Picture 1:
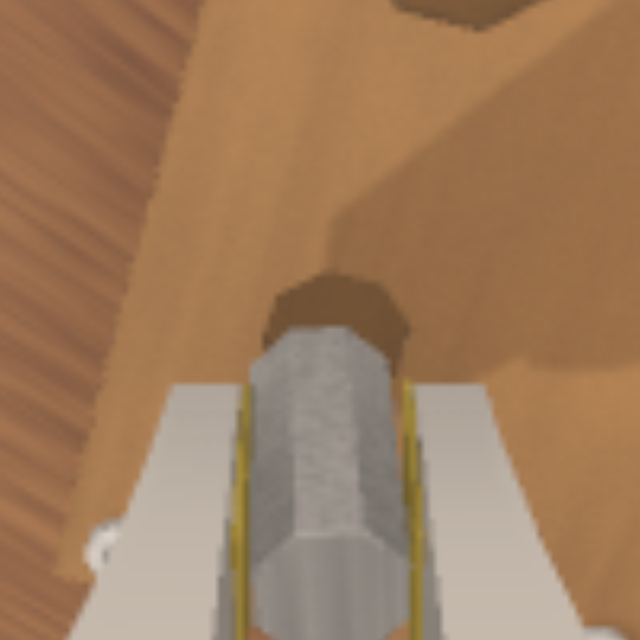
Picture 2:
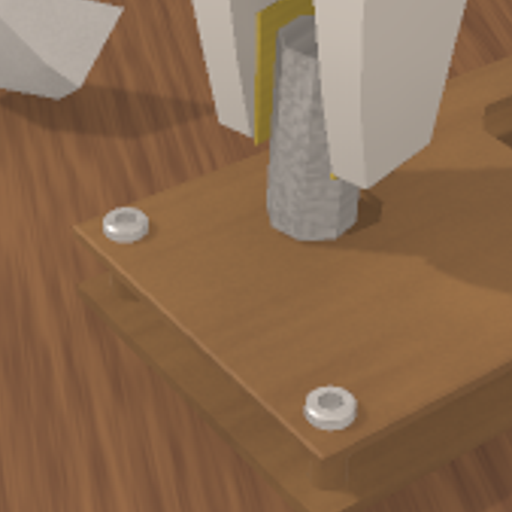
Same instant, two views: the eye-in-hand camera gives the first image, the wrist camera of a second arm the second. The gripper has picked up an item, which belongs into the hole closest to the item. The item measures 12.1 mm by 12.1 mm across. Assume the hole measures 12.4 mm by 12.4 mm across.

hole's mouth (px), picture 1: (336, 336)
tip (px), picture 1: (320, 384)
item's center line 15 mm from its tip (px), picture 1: (325, 484)
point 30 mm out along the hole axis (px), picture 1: (331, 552)
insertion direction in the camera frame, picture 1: [-0.01, -0.43, 0.90]
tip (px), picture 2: (310, 216)
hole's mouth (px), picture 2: (338, 207)
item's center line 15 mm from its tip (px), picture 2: (317, 127)
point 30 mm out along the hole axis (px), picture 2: (344, 21)
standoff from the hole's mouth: 0 mm
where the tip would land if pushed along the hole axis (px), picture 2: (310, 218)
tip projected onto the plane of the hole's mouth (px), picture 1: (320, 381)
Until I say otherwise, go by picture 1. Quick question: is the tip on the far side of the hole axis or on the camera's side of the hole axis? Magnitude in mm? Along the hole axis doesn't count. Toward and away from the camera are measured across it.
5 mm to the far side
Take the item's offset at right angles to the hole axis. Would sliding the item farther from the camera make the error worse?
Yes
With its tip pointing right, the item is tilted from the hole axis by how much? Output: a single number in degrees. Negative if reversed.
-3
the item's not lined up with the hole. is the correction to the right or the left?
to the right
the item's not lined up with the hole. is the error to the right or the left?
to the left
